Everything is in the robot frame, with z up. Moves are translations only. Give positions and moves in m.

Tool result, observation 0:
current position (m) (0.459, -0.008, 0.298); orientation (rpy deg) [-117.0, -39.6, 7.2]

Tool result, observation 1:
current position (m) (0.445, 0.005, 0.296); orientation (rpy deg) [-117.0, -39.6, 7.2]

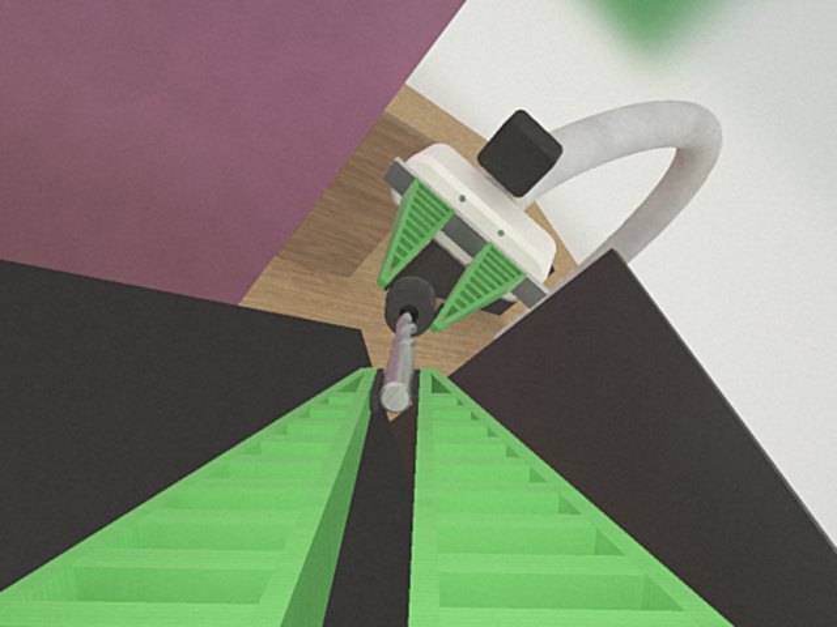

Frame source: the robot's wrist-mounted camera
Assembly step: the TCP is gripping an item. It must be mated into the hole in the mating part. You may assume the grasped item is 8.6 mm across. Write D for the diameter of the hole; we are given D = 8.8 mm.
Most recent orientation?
[-117.0, -39.6, 7.2]
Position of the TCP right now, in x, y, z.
(0.445, 0.005, 0.296)
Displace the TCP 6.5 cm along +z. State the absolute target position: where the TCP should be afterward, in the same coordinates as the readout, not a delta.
(0.445, 0.005, 0.361)
